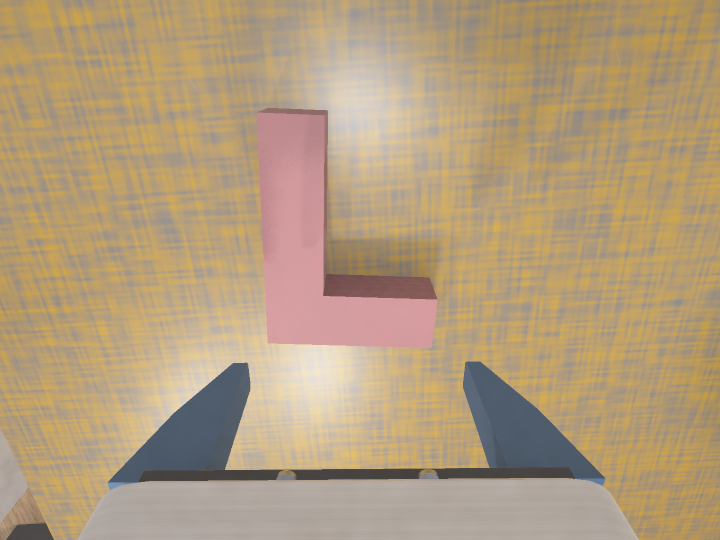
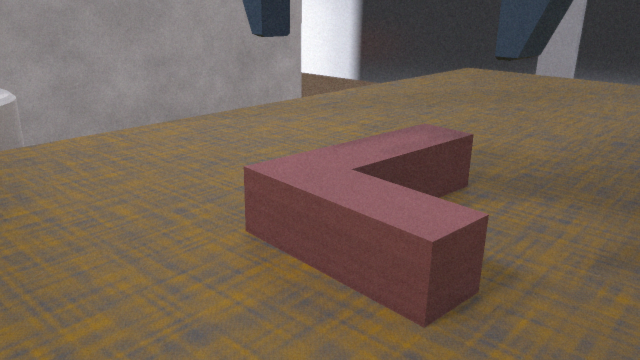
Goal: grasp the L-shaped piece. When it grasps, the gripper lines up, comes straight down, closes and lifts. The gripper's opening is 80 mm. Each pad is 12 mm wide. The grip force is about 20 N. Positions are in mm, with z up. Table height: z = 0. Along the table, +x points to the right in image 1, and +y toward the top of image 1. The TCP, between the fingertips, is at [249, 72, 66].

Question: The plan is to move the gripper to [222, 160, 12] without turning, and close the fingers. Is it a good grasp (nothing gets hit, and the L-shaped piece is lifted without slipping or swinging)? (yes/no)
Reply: yes

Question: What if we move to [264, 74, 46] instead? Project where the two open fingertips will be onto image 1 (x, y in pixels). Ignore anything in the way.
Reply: [295, 339] and [489, 338]

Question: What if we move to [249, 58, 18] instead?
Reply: [273, 335] and [439, 335]

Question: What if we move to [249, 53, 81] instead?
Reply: [245, 443] and [468, 441]

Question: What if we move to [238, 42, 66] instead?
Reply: [228, 436] and [429, 434]
